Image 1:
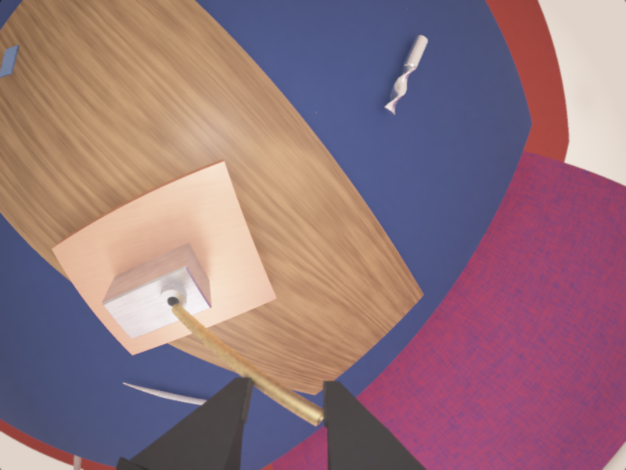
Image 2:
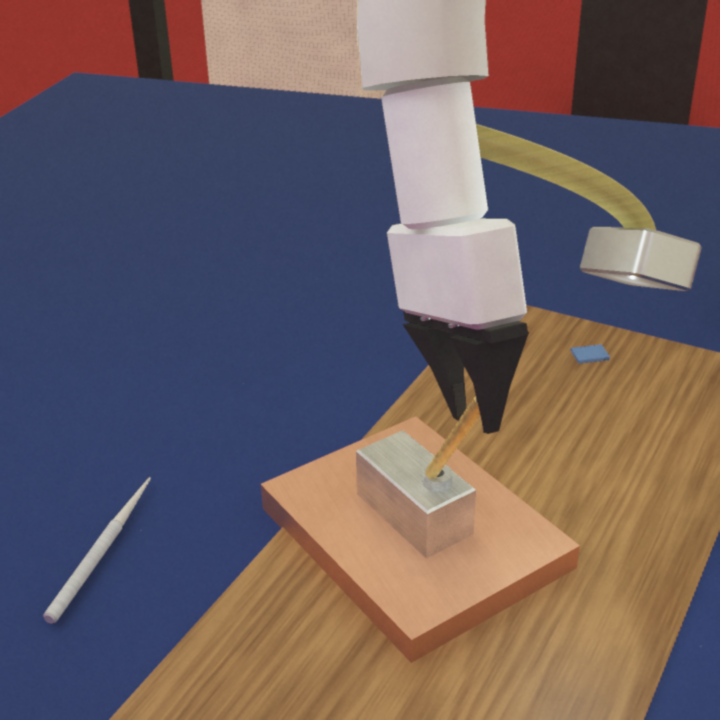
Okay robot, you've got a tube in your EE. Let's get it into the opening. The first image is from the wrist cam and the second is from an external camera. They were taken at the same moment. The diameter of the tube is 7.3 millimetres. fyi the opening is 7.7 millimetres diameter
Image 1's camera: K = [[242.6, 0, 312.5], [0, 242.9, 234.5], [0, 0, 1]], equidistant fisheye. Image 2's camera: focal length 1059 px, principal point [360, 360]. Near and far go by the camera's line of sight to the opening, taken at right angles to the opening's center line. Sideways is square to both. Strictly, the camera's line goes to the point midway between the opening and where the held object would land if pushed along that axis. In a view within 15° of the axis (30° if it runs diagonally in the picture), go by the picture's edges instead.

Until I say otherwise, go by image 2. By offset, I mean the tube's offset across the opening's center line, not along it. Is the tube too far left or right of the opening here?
left
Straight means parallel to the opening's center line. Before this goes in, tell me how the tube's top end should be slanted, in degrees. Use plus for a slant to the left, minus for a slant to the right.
+13.5°
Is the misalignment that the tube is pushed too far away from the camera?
No
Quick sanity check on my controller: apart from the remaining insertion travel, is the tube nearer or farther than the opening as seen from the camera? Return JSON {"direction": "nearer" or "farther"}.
{"direction": "nearer"}
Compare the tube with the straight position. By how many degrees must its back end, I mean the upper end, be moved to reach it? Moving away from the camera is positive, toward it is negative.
+29.4°
